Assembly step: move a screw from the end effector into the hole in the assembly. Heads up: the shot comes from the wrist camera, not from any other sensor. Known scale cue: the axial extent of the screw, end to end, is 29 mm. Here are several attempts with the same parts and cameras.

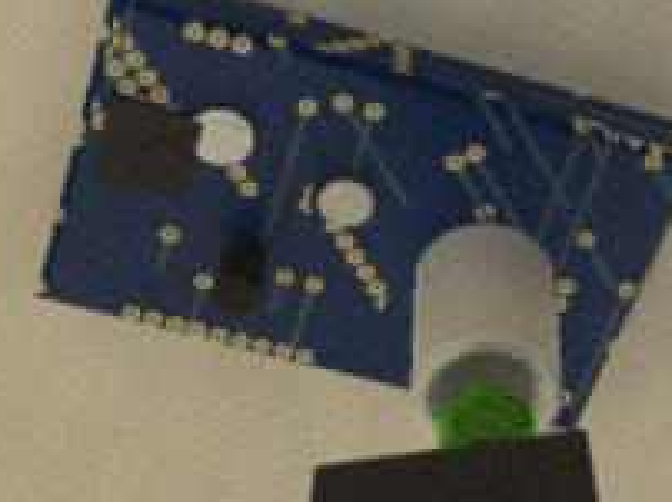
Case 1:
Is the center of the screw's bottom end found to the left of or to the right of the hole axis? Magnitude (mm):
0 mm

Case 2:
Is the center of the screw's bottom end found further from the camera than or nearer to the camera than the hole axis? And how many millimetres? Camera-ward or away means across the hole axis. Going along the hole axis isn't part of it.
0 mm

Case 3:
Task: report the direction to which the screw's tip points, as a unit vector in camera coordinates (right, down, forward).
[-0.01, -0.49, 0.87]

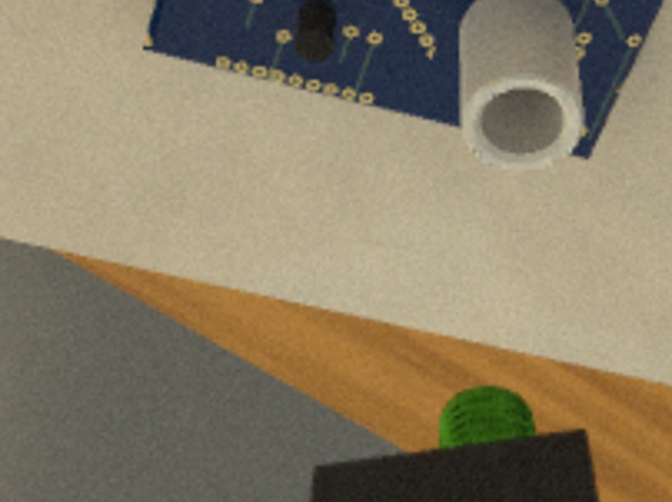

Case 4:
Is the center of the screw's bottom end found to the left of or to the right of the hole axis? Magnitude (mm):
Left, 5 mm

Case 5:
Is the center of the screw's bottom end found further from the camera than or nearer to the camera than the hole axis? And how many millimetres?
Nearer, 3 mm

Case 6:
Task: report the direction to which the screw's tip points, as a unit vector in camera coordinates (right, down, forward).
[-0.01, -0.49, 0.87]

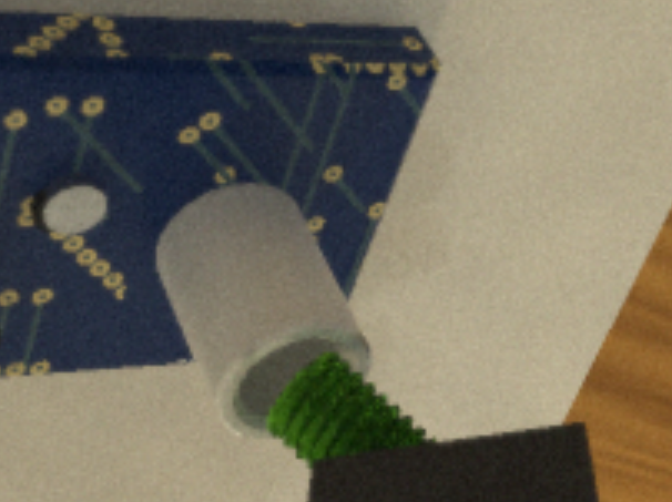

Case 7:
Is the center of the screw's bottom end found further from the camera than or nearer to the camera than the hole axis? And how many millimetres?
Nearer, 2 mm

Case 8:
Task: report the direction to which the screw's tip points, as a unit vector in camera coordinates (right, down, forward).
[-0.75, -0.59, 0.31]

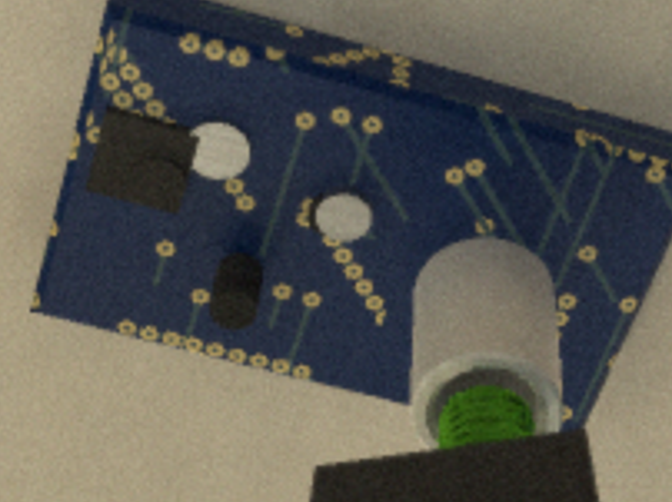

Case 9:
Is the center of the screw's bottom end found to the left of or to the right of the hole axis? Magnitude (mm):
0 mm

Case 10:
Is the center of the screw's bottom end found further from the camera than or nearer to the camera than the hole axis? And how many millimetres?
0 mm

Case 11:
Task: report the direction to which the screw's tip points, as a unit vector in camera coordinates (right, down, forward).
[-0.01, -0.49, 0.87]

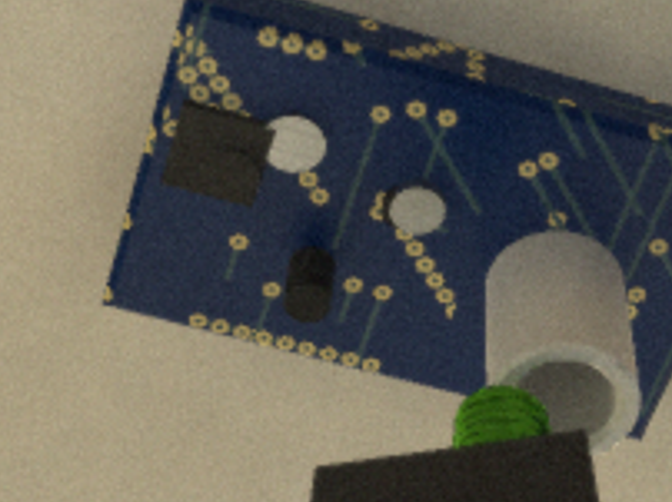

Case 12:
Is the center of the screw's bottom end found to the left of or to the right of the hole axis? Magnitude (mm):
Left, 5 mm

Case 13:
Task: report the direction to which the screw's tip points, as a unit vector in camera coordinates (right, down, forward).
[0.06, -0.50, 0.86]

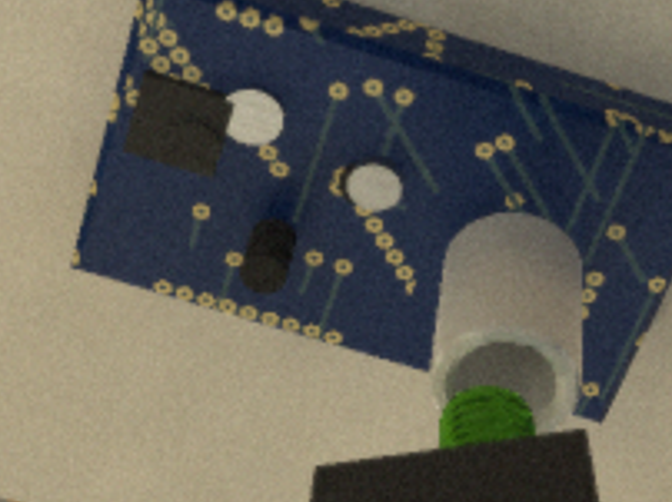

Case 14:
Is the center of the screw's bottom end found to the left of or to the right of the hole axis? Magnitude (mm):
Left, 1 mm

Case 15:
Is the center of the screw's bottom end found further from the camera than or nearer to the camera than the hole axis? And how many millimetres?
Further, 1 mm

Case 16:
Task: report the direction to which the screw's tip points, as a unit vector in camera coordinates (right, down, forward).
[-0.01, -0.49, 0.87]

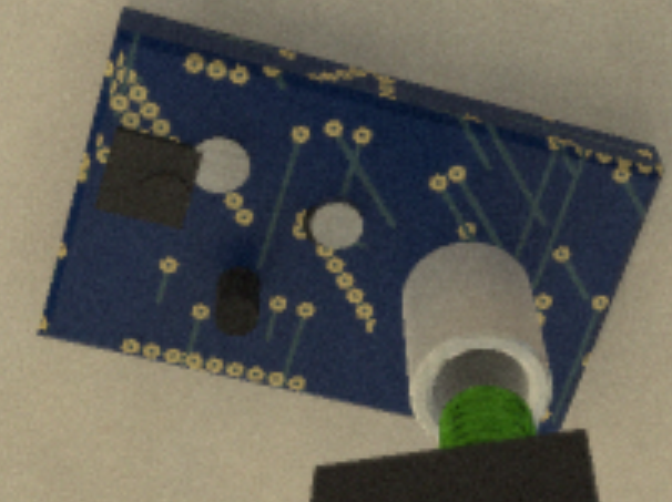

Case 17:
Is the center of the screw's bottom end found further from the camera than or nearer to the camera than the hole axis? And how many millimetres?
Nearer, 5 mm

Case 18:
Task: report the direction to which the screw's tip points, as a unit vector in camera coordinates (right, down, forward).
[-0.01, -0.49, 0.87]

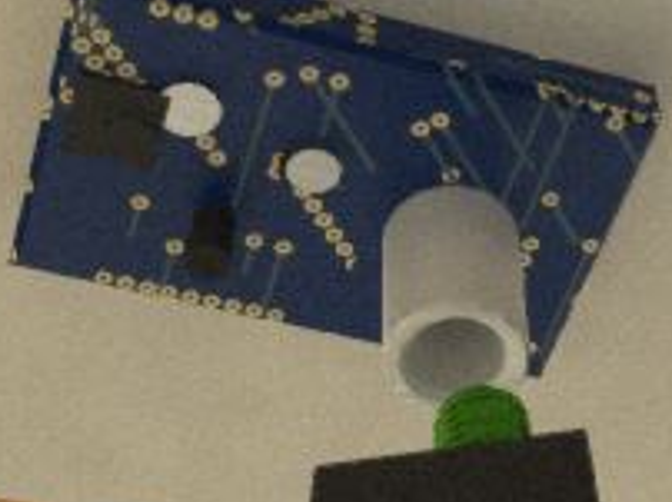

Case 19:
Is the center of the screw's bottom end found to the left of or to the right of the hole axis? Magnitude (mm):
Right, 2 mm

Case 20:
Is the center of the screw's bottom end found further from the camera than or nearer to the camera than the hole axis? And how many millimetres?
0 mm

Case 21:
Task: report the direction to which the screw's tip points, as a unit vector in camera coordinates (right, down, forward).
[-0.03, -0.49, 0.87]
